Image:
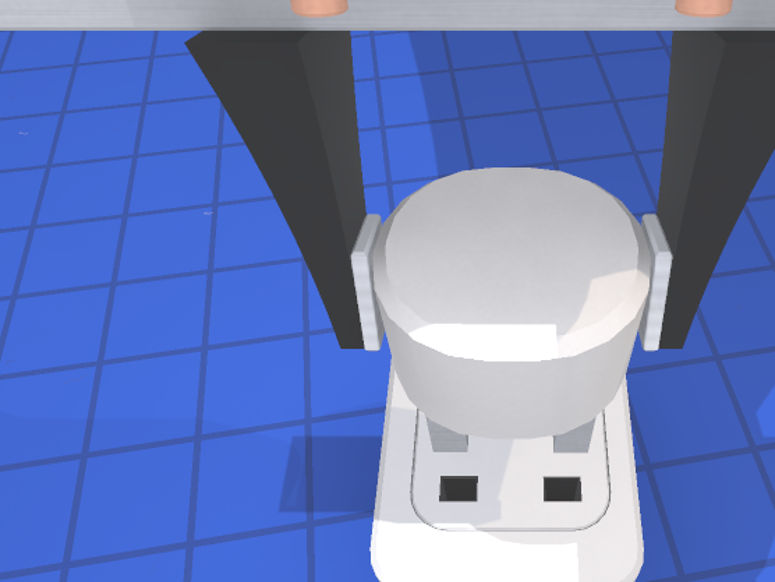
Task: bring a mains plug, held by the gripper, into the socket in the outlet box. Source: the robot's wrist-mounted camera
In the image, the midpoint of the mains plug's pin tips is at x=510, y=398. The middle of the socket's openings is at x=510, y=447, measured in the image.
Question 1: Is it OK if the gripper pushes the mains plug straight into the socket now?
Yes. It's lined up and straight, so push it straight in.
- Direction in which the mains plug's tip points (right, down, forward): [0.00, 0.55, 0.84]
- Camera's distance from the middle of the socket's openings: 15.5 cm
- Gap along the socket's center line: 22 mm
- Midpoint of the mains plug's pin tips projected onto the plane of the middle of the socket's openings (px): x=510, y=448
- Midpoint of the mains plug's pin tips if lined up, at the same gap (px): x=510, y=398
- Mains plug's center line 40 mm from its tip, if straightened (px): x=511, y=264
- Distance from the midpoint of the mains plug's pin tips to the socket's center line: 0 mm
